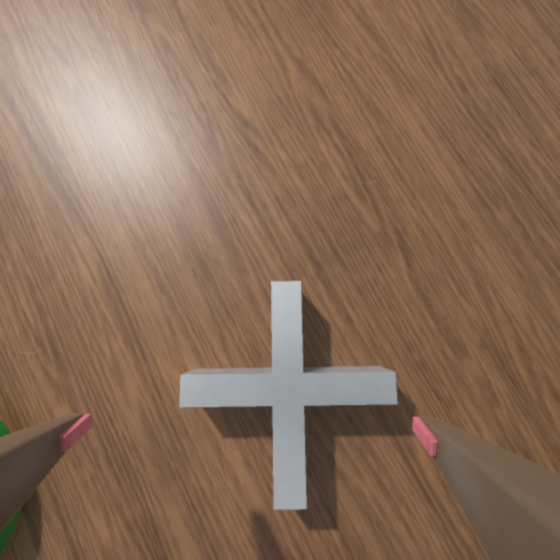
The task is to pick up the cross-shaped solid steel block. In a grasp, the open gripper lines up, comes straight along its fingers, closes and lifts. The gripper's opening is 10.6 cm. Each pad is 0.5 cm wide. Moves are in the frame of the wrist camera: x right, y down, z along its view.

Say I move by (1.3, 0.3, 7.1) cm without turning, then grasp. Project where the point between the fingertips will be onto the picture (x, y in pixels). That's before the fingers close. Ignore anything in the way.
(285, 370)

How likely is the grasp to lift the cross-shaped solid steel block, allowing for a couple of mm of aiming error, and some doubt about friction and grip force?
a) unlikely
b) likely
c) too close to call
a

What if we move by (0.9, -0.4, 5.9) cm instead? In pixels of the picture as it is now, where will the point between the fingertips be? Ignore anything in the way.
(280, 363)

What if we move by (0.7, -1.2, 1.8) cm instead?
(273, 370)

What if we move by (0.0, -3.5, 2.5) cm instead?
(256, 309)

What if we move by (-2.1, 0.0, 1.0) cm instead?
(195, 409)
